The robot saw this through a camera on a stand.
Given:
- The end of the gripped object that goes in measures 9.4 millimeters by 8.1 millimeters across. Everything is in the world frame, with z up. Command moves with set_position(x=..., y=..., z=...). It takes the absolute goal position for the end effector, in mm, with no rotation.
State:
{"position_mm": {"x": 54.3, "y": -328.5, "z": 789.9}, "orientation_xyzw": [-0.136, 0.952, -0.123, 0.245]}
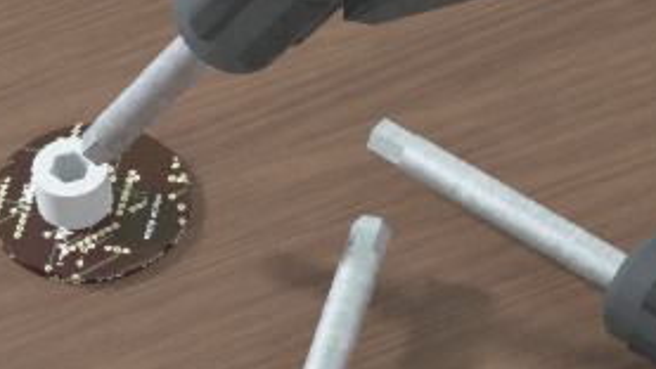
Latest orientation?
[-0.136, 0.952, -0.123, 0.245]

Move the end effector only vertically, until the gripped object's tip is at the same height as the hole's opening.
set_position(x=54.3, y=-328.5, z=777.9)

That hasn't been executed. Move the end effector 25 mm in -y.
set_position(x=54.3, y=-353.5, z=789.9)
